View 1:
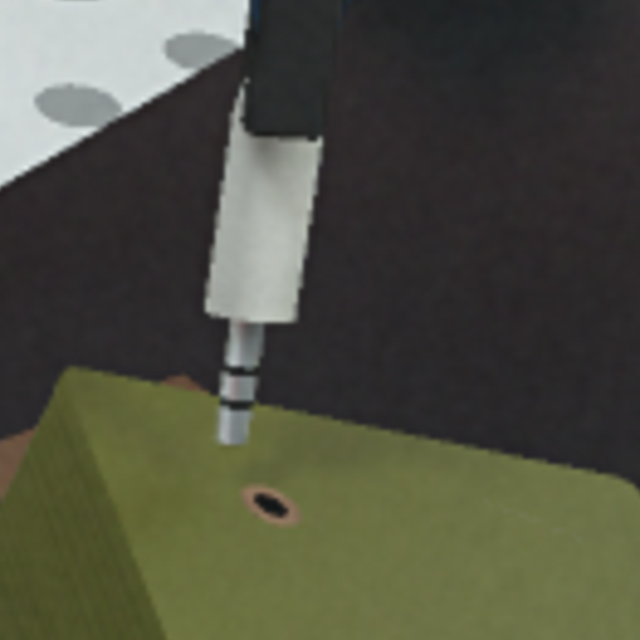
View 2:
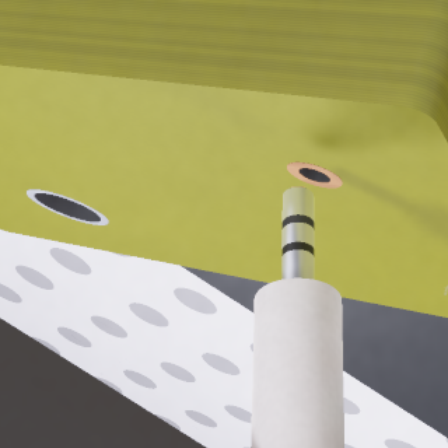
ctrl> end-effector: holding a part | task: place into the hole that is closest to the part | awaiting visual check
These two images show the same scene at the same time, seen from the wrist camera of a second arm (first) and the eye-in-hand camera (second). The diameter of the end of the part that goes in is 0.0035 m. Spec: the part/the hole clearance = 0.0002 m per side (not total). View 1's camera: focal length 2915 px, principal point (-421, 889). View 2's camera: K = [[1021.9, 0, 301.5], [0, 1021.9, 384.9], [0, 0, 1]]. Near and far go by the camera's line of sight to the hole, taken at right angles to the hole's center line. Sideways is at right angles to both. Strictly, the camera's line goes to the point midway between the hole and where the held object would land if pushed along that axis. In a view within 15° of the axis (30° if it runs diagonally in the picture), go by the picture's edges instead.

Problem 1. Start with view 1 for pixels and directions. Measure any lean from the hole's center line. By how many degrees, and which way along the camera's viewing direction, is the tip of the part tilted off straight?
15° toward the camera
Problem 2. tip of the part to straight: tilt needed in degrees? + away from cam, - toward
+15°
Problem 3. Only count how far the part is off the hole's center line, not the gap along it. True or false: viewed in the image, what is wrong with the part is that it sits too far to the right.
False
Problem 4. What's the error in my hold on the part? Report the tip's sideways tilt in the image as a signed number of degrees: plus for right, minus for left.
20°
